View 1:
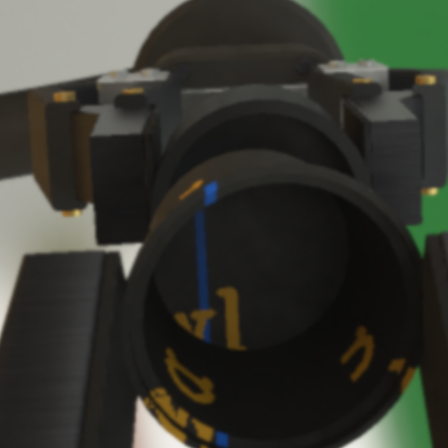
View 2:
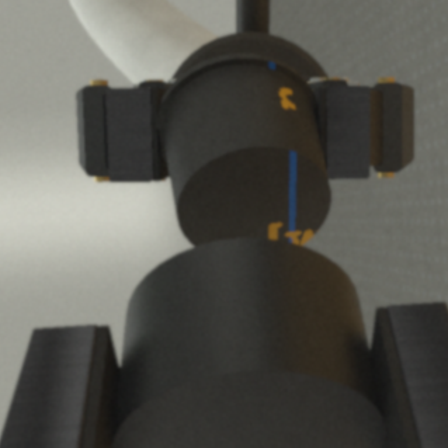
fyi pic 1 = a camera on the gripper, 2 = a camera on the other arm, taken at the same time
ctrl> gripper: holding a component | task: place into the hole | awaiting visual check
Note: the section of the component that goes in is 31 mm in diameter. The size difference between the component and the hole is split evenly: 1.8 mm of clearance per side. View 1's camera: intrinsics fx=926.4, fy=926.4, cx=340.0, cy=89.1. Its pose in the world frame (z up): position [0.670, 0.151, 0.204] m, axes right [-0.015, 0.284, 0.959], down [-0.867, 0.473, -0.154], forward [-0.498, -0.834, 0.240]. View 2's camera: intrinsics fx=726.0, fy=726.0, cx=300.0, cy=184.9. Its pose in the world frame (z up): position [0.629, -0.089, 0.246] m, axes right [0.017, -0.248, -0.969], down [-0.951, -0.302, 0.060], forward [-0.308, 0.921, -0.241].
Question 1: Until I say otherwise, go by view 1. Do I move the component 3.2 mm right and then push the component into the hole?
Not yet. Swing the component's tail end 4.7° left, pivoting on its leading end. Then make that move, and slide it straight in.
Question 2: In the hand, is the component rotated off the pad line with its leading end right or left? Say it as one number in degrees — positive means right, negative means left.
-7.7
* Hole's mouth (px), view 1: (263, 209)
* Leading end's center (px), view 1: (252, 252)
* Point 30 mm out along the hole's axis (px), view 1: (274, 258)
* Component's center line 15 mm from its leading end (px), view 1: (265, 284)
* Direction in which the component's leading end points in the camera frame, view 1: [-0.21, -0.11, 0.97]
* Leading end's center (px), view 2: (255, 208)
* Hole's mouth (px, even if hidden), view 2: (244, 320)
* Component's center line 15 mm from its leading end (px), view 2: (246, 161)
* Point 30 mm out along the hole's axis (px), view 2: (239, 201)
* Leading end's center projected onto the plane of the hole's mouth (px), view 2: (263, 317)
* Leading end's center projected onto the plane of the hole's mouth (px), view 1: (246, 208)
